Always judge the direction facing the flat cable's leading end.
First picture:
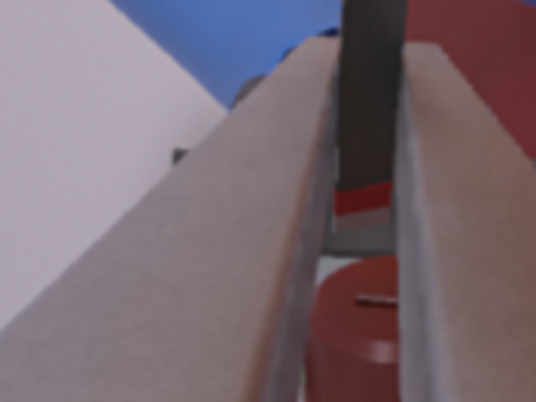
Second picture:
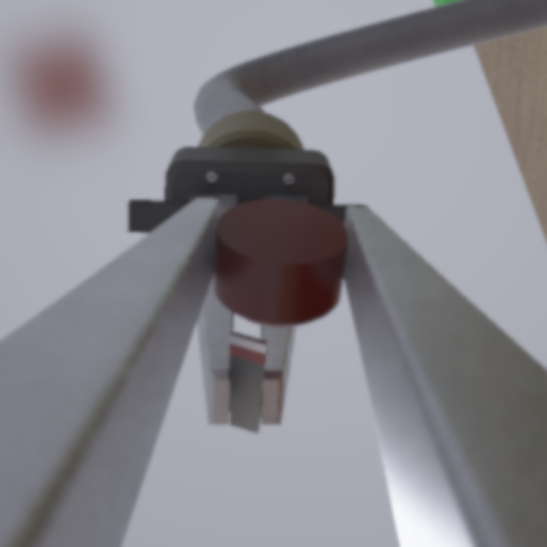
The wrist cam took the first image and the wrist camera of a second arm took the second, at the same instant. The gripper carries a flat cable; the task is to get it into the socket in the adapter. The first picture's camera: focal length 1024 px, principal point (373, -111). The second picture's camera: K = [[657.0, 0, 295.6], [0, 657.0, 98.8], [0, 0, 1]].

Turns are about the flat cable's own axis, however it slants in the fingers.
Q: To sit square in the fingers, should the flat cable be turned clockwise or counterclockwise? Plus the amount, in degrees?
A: counterclockwise, 17 degrees
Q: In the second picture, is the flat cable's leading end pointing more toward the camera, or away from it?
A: toward
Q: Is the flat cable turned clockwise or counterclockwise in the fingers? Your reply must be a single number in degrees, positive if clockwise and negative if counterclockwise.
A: +17
